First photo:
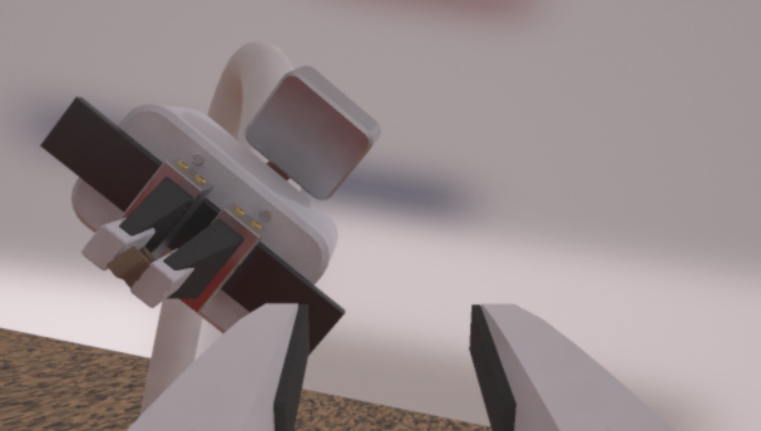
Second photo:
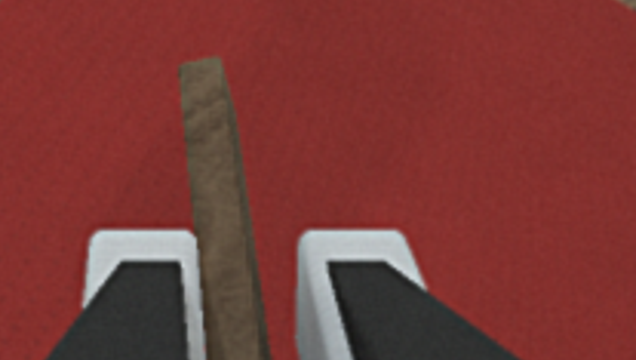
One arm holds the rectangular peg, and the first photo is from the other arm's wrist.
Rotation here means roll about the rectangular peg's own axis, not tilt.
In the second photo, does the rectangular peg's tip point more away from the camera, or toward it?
away
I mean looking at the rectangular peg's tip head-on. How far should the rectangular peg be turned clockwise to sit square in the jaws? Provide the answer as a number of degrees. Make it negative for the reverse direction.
-14
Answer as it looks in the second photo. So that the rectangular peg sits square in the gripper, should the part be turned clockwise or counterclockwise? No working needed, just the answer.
clockwise
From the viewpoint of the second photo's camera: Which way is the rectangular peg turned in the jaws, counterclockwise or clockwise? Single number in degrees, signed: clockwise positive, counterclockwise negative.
-14
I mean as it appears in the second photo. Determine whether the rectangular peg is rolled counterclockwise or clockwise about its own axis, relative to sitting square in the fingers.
counterclockwise
